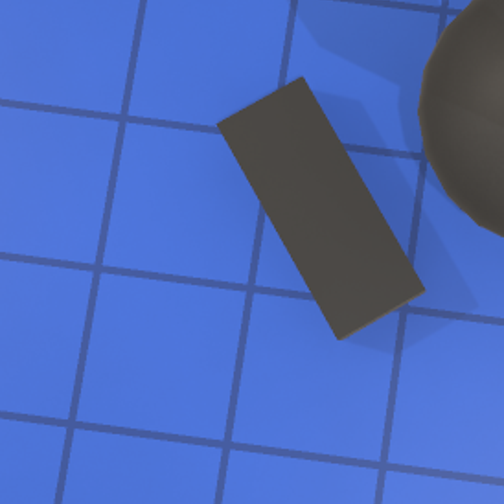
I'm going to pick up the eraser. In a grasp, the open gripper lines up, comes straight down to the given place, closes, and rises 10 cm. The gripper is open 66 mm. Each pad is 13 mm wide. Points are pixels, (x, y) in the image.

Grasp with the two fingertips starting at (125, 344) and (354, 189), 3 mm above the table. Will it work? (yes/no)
no
